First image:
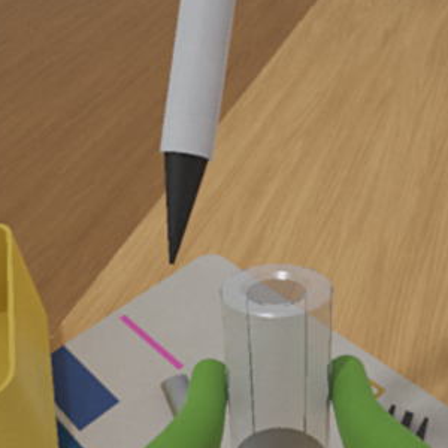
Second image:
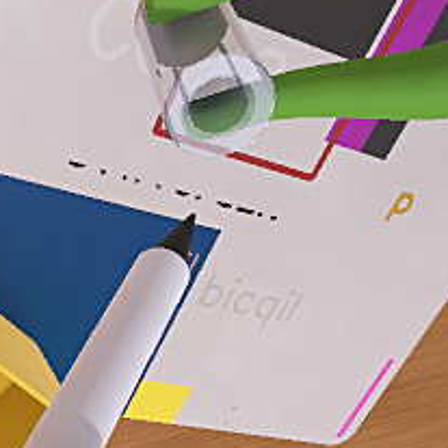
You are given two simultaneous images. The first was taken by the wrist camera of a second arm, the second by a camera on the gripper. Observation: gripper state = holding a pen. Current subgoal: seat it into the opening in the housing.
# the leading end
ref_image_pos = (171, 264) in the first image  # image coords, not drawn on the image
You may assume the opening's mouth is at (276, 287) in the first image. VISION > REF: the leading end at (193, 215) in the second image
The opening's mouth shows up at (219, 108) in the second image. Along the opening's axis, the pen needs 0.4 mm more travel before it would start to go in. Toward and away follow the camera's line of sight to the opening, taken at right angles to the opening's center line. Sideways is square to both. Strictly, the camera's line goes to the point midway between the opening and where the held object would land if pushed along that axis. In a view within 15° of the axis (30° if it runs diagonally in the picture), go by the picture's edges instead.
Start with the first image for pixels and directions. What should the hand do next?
Tilt the pen's back end 12.1° left and 22.6° toward the camera, pivoting on its leading end. Shift the pen 20.2 mm right and 12.7 mm toward the camera. Then push it straight in.
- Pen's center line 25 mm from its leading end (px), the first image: (188, 143)
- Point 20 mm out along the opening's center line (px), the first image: (273, 184)
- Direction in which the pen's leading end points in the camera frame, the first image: [-0.14, 0.99, 0.05]
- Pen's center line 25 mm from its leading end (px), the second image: (157, 279)
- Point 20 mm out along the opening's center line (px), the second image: (241, 160)
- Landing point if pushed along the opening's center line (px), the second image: (193, 214)
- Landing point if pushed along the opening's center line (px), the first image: (171, 266)

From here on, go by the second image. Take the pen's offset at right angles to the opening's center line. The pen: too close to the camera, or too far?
Too far

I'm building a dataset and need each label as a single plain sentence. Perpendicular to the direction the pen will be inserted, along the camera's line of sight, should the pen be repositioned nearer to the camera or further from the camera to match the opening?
It should be repositioned nearer to the camera.
